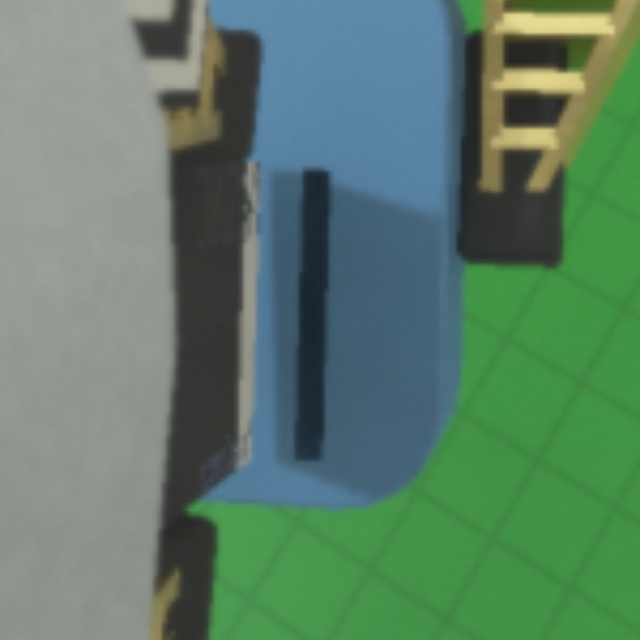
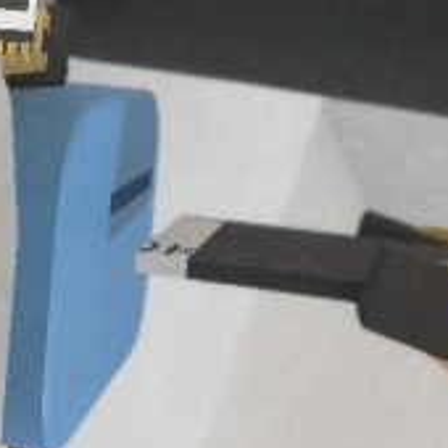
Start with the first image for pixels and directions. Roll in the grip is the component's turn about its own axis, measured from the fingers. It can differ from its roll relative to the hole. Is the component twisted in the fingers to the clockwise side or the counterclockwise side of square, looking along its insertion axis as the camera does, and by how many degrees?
the counterclockwise side, 4 degrees
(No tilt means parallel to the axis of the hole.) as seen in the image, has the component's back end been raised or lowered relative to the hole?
it's been raised.
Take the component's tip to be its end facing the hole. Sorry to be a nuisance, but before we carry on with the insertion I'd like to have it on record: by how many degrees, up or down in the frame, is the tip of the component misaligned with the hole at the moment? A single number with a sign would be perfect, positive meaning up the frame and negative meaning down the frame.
-3°
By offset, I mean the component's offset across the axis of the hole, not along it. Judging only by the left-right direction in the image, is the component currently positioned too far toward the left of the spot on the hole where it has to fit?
Yes
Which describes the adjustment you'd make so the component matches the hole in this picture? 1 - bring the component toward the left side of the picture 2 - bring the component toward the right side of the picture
2
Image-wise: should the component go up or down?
Down
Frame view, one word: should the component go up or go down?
down
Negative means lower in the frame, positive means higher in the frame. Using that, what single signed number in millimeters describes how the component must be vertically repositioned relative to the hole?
-0.9 mm
